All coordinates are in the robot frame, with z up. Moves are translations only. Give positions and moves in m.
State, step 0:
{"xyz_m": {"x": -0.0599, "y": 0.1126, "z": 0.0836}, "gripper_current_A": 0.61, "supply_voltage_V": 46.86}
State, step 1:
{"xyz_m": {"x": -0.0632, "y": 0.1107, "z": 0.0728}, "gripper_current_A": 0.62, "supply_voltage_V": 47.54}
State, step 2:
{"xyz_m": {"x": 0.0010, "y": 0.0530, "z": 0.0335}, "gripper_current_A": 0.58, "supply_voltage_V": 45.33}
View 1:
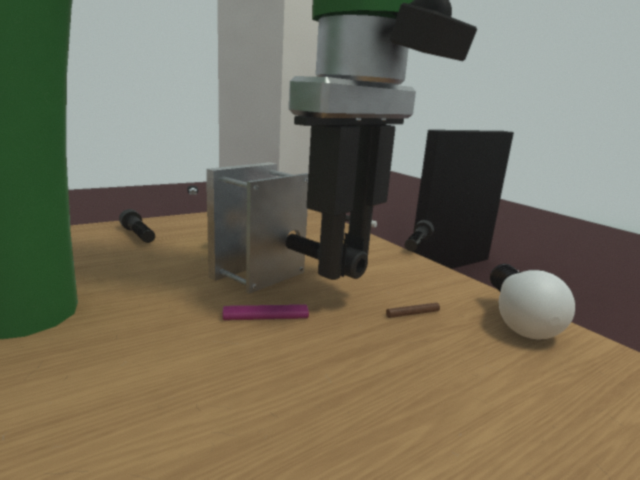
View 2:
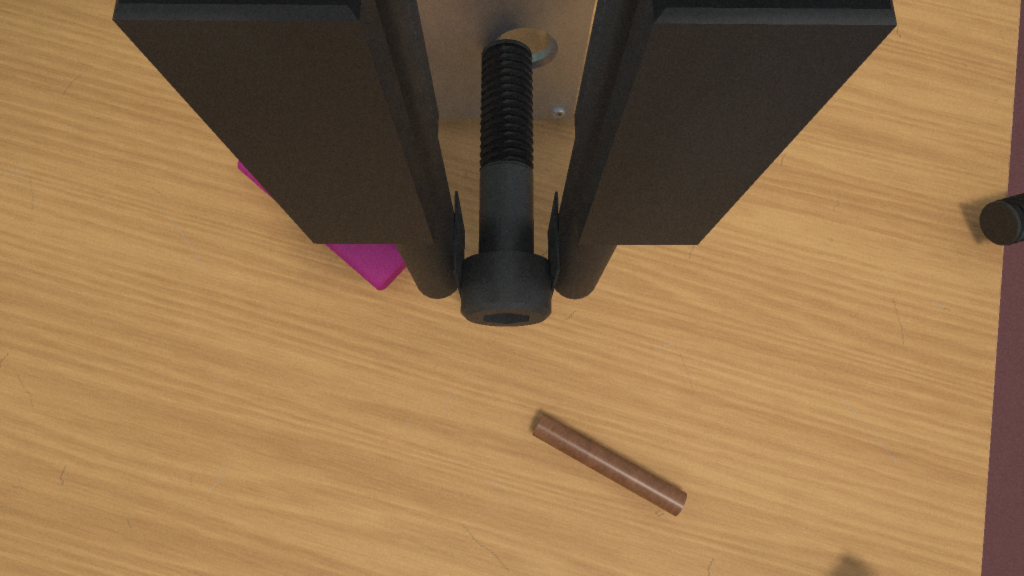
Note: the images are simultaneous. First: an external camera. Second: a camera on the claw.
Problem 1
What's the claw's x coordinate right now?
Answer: 0.0010 m
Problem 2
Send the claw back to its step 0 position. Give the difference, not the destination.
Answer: {"x": -0.0609, "y": 0.0596, "z": 0.0501}
